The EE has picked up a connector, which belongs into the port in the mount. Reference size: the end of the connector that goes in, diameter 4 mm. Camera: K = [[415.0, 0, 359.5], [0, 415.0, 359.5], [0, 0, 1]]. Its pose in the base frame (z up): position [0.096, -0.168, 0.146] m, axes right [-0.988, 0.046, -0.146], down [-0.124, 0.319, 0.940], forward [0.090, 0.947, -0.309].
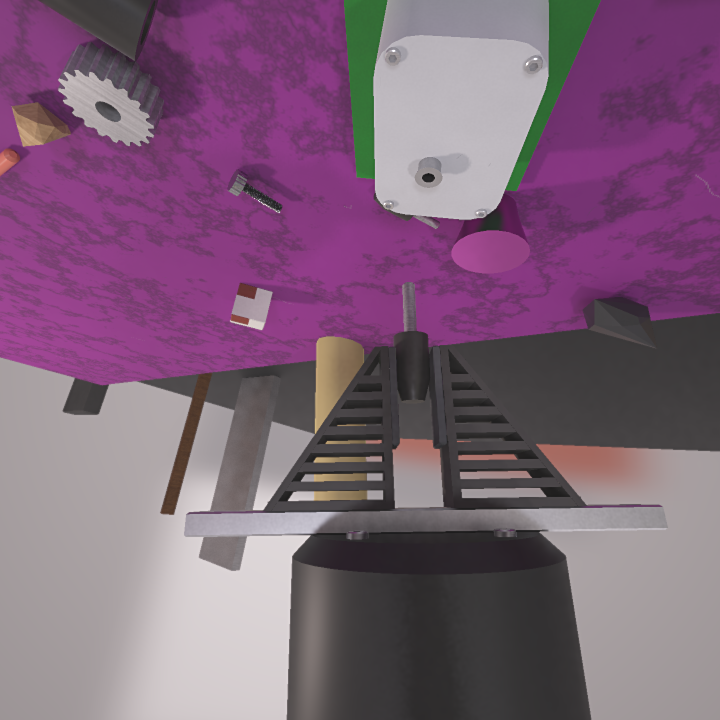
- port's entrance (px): (428, 177)
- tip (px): (408, 283)
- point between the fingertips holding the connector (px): (411, 352)
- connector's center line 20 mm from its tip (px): (410, 342)
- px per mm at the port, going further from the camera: 2.1
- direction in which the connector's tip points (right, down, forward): [-0.01, -0.97, 0.26]
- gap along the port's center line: 41.1 mm
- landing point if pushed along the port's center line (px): (421, 181)
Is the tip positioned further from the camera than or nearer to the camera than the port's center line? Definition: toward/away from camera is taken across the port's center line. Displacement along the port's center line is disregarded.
further
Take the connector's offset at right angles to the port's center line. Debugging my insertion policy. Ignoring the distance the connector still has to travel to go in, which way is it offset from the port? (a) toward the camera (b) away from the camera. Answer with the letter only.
b
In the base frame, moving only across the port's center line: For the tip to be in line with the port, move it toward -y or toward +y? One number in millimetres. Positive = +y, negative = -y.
-1.9
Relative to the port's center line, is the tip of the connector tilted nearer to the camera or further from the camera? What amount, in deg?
nearer, 4 degrees
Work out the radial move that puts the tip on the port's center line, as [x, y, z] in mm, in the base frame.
[-2.3, -1.9, 0.0]
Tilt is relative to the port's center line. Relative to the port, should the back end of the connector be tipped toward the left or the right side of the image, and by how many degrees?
Toward the left side, 8 degrees
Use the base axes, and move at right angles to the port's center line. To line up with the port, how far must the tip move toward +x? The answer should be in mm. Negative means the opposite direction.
-2.3
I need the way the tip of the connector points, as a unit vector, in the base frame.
[0.15, -0.06, -0.99]
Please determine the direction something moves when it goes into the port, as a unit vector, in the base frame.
[0.00, 0.00, -1.00]
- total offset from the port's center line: 3.0 mm
